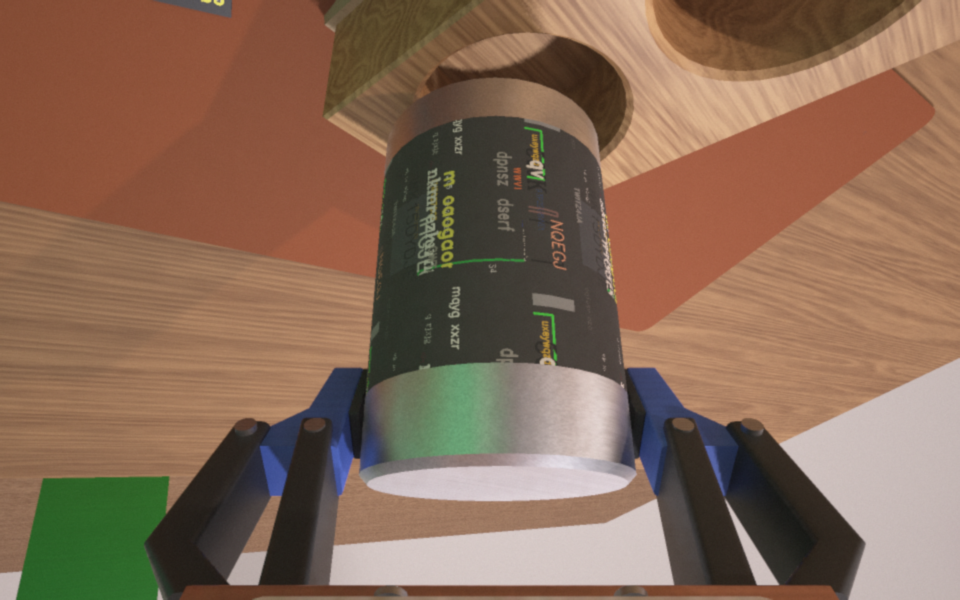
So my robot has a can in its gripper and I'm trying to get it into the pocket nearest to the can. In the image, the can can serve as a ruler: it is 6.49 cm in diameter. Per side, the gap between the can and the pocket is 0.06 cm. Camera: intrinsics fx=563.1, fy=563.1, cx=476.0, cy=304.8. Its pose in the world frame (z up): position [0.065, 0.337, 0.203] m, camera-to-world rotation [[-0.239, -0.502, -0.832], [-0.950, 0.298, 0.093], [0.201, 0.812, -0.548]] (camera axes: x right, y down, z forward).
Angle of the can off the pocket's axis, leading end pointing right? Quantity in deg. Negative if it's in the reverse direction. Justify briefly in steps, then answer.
Leading end at x=491, y=154
50 mm back along its center line: x=494, y=299
If it were straight, that would be at x=491, y=301
The difference has a component of 2.5 px right
At about 3.62 px/mm, that's 2.5 / 3.62 = 0.7 mm
Its back end leans asin(0.7 / 50) = 1° that way, so its leading end points left
Answer: -1

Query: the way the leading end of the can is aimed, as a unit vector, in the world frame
[0.10, -0.23, -0.97]

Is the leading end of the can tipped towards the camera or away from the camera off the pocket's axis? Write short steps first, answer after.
If it were straight, the can would be seen about 52° from end-on
It's seen about 50° from end-on
Its back end leans 52 - 50 = 2° towards the camera, so its leading end points away from the camera
Answer: Away

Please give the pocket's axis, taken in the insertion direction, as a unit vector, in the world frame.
[0.13, -0.25, -0.96]

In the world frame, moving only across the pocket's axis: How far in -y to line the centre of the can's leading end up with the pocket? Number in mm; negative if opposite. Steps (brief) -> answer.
Move right ≈ 9.2 mm, along [-0.19, -0.96, 0.22]
Move away from the camera ≈ 0.3 mm, along [-0.97, 0.15, -0.17]
y: 9.2 × -0.96 + 0.3 × 0.15 = -8.8 mm
Answer: +8.8

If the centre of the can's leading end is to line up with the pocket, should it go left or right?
Right

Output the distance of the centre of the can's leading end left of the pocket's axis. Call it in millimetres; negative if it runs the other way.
+9.2

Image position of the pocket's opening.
x=520, y=123

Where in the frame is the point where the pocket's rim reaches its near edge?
x=522, y=38

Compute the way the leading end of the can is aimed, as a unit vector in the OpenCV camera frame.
[0.00, -0.91, 0.42]

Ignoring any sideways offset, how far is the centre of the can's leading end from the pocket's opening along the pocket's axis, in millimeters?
12.2 mm

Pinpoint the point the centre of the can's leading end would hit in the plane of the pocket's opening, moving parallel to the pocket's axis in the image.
x=492, y=123
